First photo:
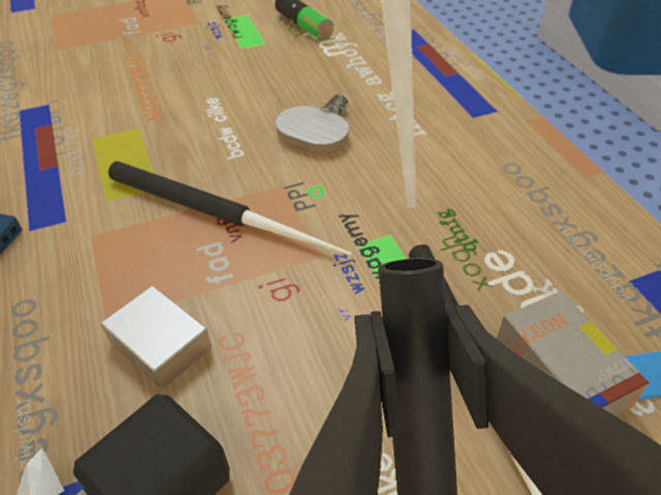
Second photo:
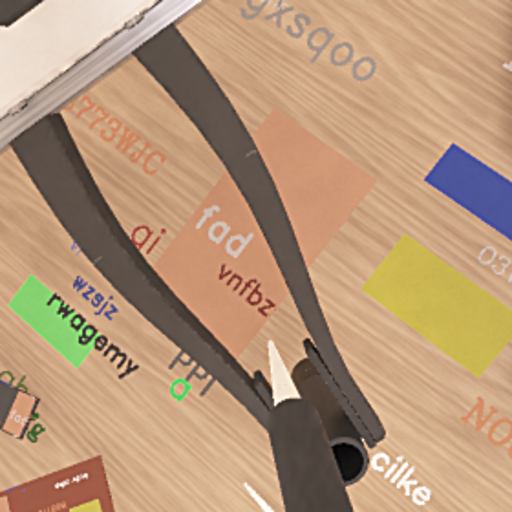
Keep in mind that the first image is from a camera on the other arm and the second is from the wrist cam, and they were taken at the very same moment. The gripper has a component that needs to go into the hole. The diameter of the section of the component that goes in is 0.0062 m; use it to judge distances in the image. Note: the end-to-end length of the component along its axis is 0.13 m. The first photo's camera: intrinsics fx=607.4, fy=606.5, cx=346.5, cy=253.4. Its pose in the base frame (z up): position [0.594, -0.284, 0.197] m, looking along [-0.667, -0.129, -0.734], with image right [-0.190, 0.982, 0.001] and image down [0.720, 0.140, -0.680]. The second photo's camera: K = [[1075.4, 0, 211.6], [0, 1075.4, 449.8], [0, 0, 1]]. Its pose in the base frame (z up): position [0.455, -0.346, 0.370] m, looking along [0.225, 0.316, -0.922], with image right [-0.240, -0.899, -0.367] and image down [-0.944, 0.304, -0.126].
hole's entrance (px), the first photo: (410, 264)
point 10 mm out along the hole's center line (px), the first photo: (407, 218)
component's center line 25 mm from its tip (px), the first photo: (396, 18)
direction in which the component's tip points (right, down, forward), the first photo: [0.10, 0.98, 0.19]
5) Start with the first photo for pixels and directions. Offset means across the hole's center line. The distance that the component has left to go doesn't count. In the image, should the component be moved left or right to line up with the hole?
Left
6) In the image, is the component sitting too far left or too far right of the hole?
Right
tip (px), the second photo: (270, 342)
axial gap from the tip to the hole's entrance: 17.8 mm
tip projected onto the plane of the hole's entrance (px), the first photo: (420, 328)
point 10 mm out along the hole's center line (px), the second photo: (347, 477)
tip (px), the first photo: (411, 206)
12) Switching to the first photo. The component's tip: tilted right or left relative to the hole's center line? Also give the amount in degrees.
0°
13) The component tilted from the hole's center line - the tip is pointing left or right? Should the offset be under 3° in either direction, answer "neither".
neither
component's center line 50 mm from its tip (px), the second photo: (291, 414)
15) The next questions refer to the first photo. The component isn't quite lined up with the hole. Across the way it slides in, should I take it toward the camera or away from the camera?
away
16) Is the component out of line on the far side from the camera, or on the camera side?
On the camera side, 42.6 mm.
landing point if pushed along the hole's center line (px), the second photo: (265, 323)
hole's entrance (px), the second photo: (342, 462)
